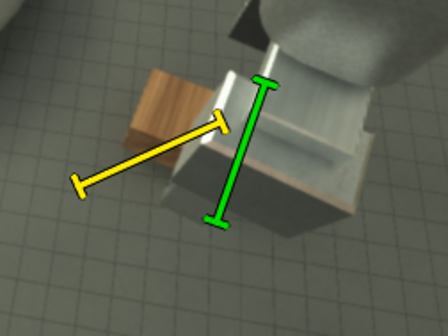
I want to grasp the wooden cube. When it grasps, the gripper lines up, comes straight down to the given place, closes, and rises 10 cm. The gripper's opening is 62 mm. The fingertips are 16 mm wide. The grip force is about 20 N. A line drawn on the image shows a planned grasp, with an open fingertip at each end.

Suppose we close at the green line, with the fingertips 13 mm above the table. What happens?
The fingers miss it, and close on air.
